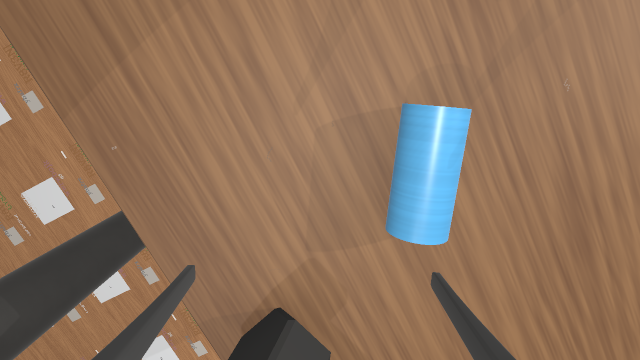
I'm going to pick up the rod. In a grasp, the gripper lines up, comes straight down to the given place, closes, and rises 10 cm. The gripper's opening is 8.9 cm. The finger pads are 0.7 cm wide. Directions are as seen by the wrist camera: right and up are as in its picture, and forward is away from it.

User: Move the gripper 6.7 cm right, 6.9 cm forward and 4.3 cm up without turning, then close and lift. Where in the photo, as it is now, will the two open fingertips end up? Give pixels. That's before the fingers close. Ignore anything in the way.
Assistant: (354, 166) and (507, 171)

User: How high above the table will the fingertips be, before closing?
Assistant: 1.1 cm

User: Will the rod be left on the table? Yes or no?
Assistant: No

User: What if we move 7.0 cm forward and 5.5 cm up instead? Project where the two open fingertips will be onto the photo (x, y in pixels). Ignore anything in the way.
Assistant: (239, 143) and (392, 149)

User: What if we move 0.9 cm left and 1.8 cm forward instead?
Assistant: (190, 259) and (397, 266)

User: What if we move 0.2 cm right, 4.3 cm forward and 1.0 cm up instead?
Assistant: (230, 227) and (407, 233)

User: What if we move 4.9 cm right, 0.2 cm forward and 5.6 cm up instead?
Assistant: (325, 124) and (557, 132)

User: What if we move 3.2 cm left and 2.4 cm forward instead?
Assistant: (143, 257) and (342, 263)

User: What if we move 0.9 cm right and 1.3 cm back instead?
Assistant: (207, 282) and (469, 289)

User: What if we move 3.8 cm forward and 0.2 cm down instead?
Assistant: (224, 255) and (405, 260)
